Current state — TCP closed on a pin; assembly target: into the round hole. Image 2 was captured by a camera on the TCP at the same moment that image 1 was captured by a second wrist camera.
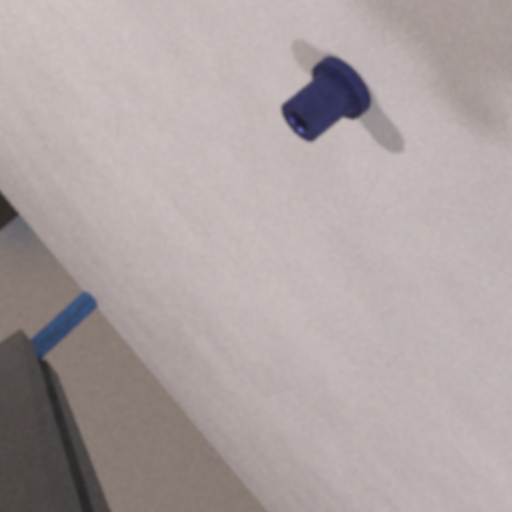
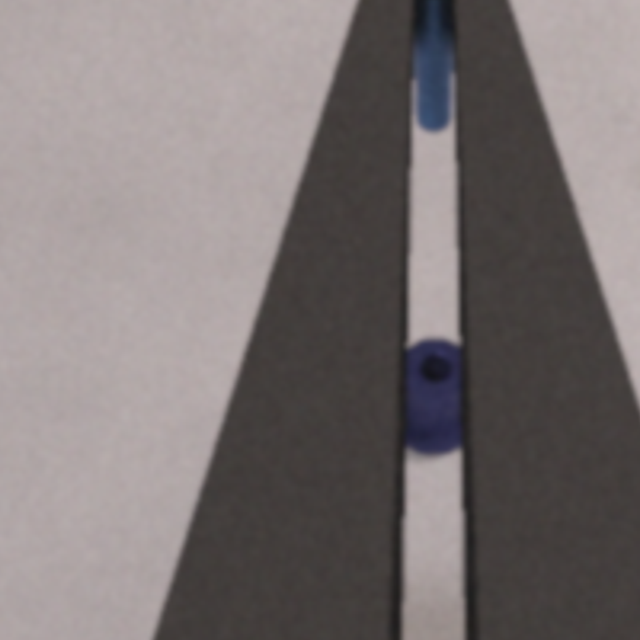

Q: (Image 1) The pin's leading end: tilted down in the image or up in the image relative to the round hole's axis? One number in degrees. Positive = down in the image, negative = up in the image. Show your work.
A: Leading end at (91, 297)
10 mm back along its center line: (55, 331)
If it were straight, that would be at (53, 329)
The difference has a component of 3.0 px down in the image
At about 5.02 px/mm, that's 3.0 / 5.02 = 0.6 mm
Its tail end leans asin(0.6 / 10) = 3° that way, so its leading end points up in the image
Answer: -3
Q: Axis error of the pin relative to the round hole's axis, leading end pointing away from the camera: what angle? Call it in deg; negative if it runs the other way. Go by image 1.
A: 7
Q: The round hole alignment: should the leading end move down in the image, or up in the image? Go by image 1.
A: up
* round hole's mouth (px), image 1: (298, 122)
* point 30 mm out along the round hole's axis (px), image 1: (183, 215)
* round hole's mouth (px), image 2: (435, 366)
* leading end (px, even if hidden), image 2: (433, 119)
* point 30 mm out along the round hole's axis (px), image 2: (436, 237)
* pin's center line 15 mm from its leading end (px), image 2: (433, 45)
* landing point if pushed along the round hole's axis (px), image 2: (430, 377)
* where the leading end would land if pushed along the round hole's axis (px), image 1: (304, 125)
